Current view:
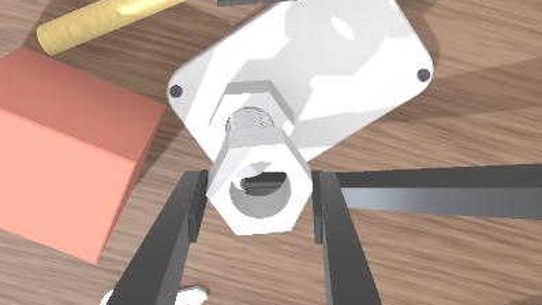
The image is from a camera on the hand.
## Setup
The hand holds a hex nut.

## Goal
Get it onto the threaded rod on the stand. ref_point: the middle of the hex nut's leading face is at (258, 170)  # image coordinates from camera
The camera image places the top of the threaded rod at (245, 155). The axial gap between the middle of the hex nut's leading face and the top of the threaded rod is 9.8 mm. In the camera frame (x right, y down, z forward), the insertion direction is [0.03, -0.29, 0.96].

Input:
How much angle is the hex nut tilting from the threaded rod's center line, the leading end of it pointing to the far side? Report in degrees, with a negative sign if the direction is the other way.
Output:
3

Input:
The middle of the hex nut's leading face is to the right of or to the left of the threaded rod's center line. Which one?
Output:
Right

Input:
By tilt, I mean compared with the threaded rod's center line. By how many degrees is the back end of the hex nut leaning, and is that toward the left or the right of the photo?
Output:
4°, toward the right.

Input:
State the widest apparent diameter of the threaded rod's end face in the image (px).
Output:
47

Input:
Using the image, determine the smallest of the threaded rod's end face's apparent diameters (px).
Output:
43

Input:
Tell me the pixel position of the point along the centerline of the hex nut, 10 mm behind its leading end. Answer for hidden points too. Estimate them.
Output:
(260, 184)

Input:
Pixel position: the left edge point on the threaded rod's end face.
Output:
(222, 152)

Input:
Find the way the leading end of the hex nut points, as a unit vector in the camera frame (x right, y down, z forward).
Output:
[-0.06, -0.26, 0.96]

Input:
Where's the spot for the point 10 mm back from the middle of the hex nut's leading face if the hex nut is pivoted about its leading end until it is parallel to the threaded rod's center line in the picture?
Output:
(257, 186)

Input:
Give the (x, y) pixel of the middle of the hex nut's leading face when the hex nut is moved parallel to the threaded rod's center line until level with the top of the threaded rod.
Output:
(260, 155)
